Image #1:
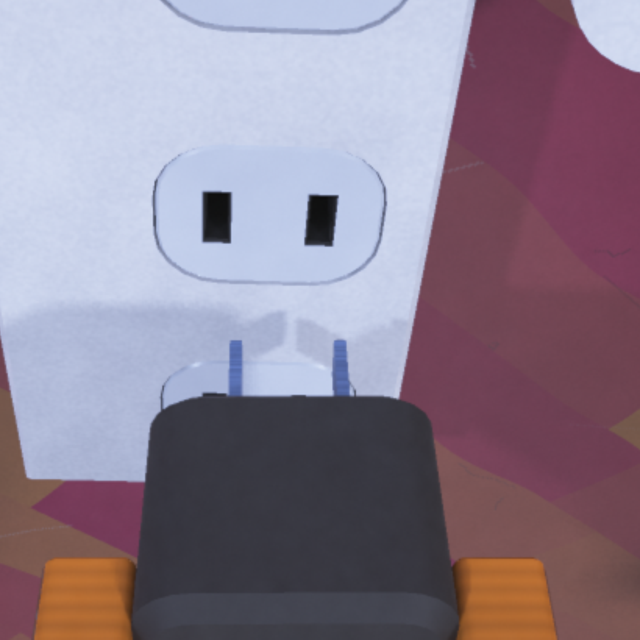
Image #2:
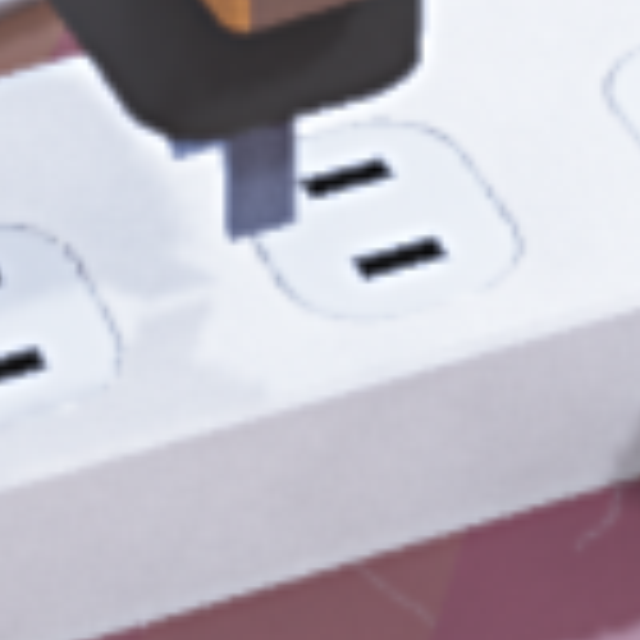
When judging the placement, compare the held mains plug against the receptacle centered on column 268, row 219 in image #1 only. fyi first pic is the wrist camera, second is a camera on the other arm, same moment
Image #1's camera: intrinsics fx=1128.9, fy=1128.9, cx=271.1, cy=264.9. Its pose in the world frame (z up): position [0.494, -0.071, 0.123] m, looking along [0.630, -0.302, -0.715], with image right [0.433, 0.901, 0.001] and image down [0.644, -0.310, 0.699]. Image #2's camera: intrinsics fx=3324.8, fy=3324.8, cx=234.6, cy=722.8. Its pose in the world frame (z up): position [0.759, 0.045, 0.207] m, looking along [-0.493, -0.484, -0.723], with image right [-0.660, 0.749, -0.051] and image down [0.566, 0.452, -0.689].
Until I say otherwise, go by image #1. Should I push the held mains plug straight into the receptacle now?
No. Turn the held mains plug 2.5 degrees clockwise, as seen from its rear end. Shift the held mains plug 0.22 cm left and 1.42 cm towards the camera. Then push it straight in.
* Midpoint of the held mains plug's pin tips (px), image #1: x=287, y=355
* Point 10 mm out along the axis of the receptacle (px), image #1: x=268, y=277
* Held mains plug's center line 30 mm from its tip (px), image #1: x=292, y=566
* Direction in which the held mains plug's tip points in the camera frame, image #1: [-0.01, -0.68, 0.74]
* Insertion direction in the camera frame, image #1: [0.00, -0.70, 0.72]
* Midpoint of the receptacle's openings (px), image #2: x=373, y=217
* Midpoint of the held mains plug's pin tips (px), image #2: x=232, y=190
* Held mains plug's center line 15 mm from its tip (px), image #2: x=228, y=44
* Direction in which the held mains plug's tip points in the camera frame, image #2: [0.02, 0.70, 0.72]
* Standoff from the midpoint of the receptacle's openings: 0.95 cm
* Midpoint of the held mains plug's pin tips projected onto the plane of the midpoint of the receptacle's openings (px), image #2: x=238, y=276
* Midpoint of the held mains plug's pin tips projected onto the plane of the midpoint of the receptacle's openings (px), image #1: x=286, y=300
